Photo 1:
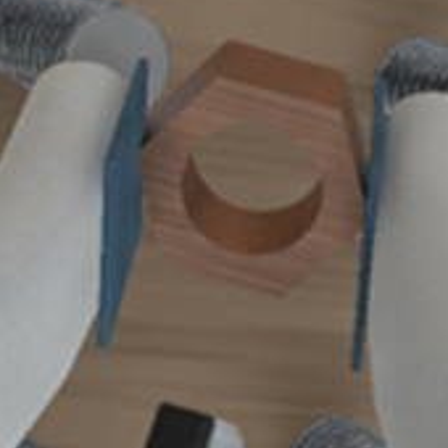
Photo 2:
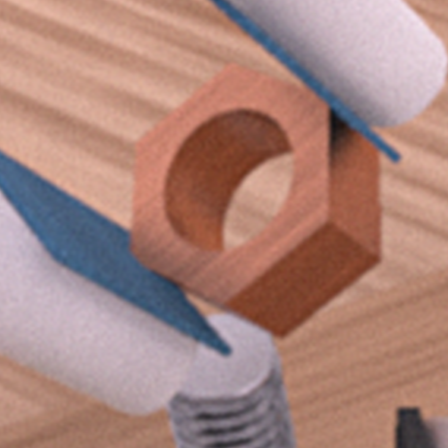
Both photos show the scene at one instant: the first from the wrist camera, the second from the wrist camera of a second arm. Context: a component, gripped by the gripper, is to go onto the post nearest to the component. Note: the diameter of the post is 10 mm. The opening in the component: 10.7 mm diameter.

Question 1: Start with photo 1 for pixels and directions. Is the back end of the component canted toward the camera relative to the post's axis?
Yes
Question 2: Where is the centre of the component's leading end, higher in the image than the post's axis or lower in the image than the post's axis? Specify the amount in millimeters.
Lower, 0.9 mm
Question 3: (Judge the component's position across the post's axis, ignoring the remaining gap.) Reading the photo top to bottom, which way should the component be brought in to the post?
Toward the top
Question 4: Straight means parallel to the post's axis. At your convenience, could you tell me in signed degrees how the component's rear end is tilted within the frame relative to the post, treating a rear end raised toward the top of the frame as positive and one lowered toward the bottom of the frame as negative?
-21°
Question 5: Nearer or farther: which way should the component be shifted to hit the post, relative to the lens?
Nearer
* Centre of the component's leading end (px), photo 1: [259, 147]
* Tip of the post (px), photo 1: [118, 67]
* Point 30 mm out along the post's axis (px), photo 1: [298, 153]
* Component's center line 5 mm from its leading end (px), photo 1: [255, 172]
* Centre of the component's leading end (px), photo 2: [285, 220]
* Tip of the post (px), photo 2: [216, 354]
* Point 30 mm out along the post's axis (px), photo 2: [146, 41]
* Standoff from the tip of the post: 13.1 mm
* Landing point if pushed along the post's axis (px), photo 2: [308, 348]
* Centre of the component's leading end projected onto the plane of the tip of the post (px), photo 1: [185, 111]
